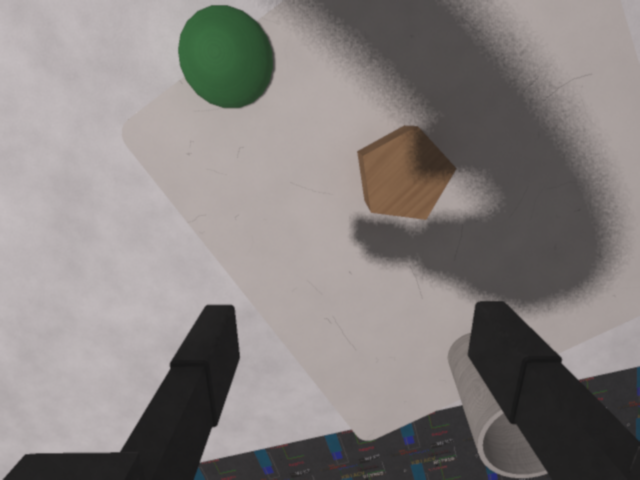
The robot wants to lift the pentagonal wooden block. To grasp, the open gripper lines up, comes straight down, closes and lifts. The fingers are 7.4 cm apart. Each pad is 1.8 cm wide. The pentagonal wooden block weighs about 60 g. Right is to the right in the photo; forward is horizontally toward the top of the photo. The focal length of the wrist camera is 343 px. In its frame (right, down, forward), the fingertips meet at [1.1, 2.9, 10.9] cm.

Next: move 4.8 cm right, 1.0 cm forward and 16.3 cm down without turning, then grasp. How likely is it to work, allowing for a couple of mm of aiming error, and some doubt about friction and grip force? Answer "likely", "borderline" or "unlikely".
likely
